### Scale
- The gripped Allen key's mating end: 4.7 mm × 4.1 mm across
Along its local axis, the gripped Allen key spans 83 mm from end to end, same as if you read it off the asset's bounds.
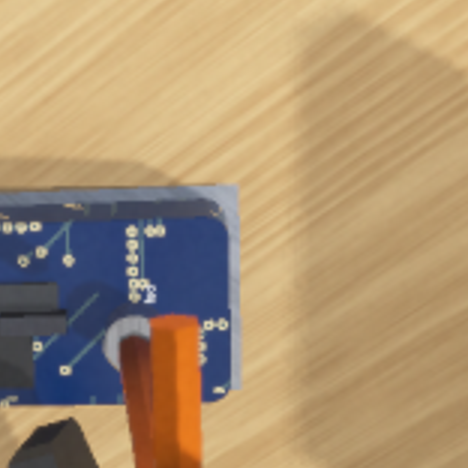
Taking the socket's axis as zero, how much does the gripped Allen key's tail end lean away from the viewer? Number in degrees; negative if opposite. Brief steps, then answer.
Tip at [133, 350]
30 mm back along its center line: [147, 427]
If it were straight, that would be at [130, 440]
The difference has a component of 13.1 px toward the viewer
At about 7.84 px/mm, that's 13.1 / 7.84 = 1.7 mm
Its tail end leans asin(1.7 / 30) = 3° that way, so its tip points away from the viewer
Final answer: -3
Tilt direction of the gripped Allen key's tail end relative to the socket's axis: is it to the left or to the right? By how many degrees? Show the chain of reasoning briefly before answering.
Tip at [133, 350]
30 mm back along its center line: [147, 427]
If it were straight, that would be at [130, 440]
The difference has a component of 16.3 px to the right
At about 8.61 px/mm, that's 16.3 / 8.61 = 1.9 mm
Its tail end leans asin(1.9 / 30) = 4° that way, so its tip points to the left
Final answer: 4 degrees right
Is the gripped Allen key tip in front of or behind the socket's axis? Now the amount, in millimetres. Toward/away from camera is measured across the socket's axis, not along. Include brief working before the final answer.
Tip at [133, 350], socket at [134, 346]
Gap along the axis ≈ 8.4 mm
Pushed straight in, it lands at [134, 328]
Its miss has a component of 18.3 px toward the viewer
Scale that way ≈ 6.8 px/mm
Offset = 18.3 / 6.8 = 2.7 mm
Final answer: 2.7 mm in front
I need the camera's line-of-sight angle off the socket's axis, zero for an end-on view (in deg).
21
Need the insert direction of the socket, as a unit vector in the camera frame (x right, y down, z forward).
[0.14, -0.33, 0.93]
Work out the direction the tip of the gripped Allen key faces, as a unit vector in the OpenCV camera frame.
[0.08, -0.28, 0.96]
